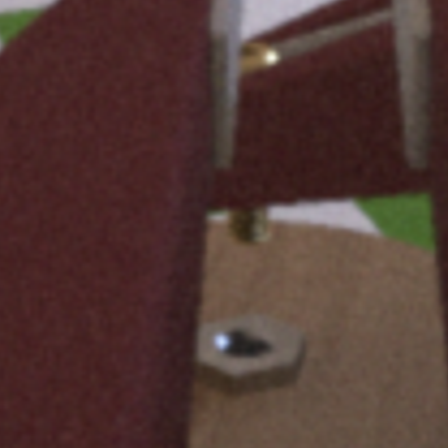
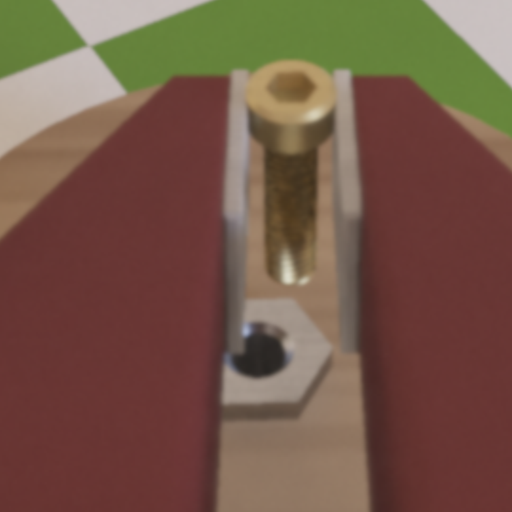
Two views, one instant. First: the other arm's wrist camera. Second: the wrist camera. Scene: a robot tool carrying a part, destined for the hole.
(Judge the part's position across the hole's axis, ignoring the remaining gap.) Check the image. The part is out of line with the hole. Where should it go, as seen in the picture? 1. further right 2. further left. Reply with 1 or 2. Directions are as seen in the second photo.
2
